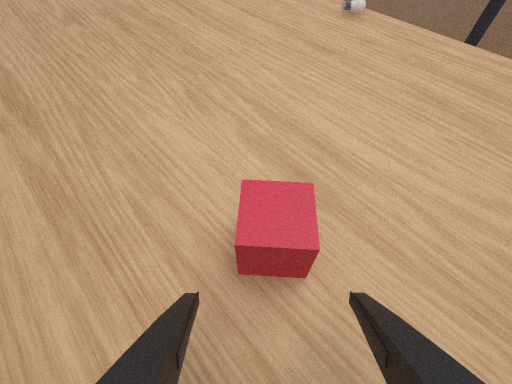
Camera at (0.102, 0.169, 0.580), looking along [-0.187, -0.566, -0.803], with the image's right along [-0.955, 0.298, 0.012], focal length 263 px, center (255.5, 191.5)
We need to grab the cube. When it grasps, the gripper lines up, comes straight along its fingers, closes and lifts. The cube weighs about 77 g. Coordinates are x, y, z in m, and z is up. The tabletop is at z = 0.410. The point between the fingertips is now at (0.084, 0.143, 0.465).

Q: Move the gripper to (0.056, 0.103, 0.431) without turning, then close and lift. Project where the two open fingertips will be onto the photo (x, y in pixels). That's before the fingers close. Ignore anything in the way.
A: (241, 234) and (341, 234)

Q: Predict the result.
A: A finger hits the cube on the way in.

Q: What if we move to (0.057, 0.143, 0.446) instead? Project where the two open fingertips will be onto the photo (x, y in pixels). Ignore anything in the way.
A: (259, 291) and (385, 291)

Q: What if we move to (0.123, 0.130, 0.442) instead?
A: (122, 308) and (252, 307)

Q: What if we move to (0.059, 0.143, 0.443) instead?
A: (256, 293) and (381, 293)

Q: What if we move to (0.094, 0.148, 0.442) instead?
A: (186, 328) and (320, 327)

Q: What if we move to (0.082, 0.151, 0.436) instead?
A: (215, 328) and (342, 328)

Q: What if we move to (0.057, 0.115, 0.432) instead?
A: (244, 252) and (349, 252)

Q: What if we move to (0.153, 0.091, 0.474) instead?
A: (23, 225) and (163, 225)

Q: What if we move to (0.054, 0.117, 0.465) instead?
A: (249, 226) and (376, 226)
